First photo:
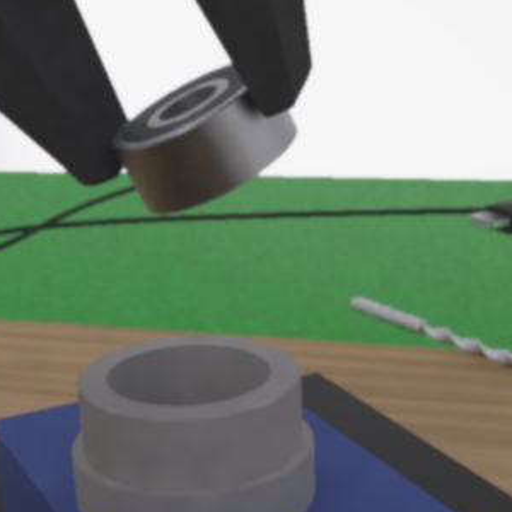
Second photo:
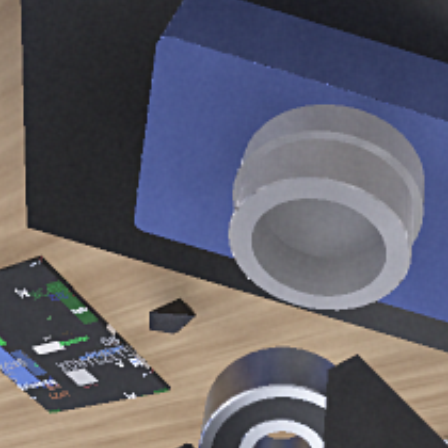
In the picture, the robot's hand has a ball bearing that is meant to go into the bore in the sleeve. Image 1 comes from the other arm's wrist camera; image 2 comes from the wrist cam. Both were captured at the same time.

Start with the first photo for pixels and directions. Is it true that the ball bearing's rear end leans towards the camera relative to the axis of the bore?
yes
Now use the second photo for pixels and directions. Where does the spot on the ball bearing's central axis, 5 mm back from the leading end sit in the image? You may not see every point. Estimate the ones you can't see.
[282, 431]
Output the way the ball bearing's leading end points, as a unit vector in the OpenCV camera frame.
[0.00, -0.34, 0.94]
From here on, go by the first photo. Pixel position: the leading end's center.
[220, 166]
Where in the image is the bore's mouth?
[188, 373]
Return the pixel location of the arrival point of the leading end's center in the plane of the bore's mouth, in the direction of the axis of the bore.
[229, 363]
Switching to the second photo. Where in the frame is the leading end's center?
[281, 414]
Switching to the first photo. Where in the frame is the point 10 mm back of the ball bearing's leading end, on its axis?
[193, 113]
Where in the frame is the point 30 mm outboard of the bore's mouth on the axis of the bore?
[178, 203]
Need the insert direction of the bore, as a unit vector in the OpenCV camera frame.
[0.06, 0.92, 0.38]
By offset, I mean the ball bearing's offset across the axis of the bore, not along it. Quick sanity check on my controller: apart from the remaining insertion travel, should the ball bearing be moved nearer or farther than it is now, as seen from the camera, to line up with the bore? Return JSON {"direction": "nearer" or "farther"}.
{"direction": "nearer"}
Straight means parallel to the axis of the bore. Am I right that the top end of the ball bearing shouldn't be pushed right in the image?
No
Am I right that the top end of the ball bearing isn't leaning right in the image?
Yes
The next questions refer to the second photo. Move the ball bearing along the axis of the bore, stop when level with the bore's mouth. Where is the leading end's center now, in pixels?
[309, 275]
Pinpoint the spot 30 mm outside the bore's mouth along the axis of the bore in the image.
[294, 367]
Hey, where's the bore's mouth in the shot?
[317, 250]
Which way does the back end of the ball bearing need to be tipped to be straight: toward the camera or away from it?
The back end needs to be tipped away from the camera.
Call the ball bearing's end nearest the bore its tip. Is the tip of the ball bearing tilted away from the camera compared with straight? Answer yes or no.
yes
